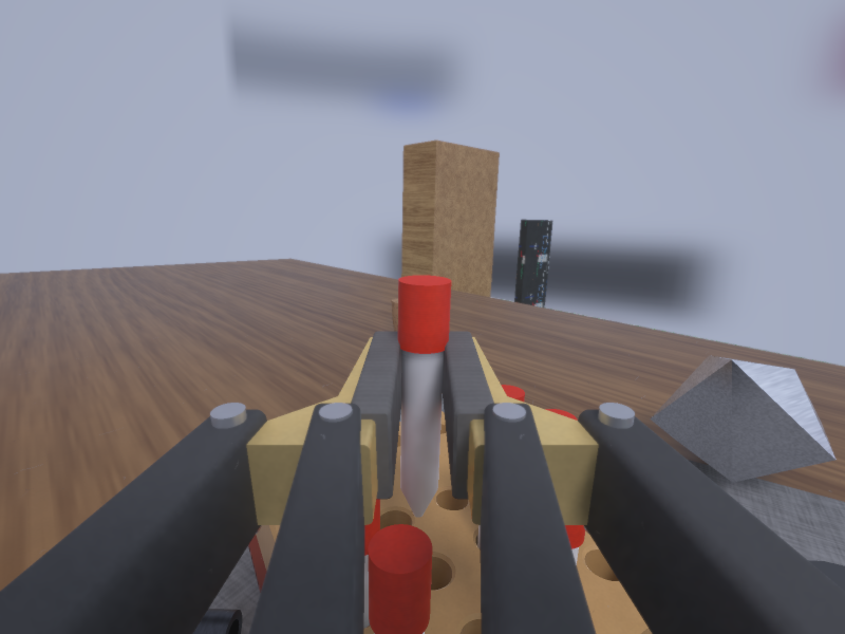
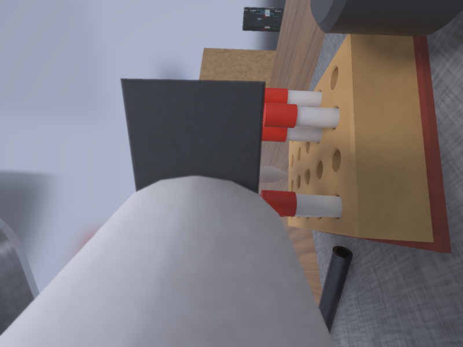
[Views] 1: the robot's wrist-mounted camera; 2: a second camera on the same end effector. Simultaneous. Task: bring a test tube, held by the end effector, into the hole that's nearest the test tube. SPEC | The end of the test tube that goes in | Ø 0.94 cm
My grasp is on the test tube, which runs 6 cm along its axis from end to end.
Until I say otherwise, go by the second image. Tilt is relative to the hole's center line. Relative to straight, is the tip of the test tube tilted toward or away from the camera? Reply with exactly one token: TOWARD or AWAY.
AWAY
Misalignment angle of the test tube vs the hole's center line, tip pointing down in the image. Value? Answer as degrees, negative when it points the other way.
-0.8
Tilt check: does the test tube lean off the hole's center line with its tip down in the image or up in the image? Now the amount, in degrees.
0.8° up
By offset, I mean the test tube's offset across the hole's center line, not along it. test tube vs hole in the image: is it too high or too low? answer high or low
low
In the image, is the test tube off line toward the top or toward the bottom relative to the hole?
Toward the bottom
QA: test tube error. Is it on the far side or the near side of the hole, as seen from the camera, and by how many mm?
Far side, 1.0 mm
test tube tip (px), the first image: (418, 513)
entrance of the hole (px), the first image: (432, 569)
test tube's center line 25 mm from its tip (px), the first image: (420, 425)
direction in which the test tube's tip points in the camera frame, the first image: [-0.03, 0.96, 0.28]
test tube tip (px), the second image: (286, 175)
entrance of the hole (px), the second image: (318, 170)
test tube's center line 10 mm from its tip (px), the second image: (269, 174)
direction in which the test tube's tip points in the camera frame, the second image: [1.00, 0.04, 0.01]
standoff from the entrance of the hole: 17.1 mm
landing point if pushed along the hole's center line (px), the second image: (317, 176)
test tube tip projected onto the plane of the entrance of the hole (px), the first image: (417, 570)
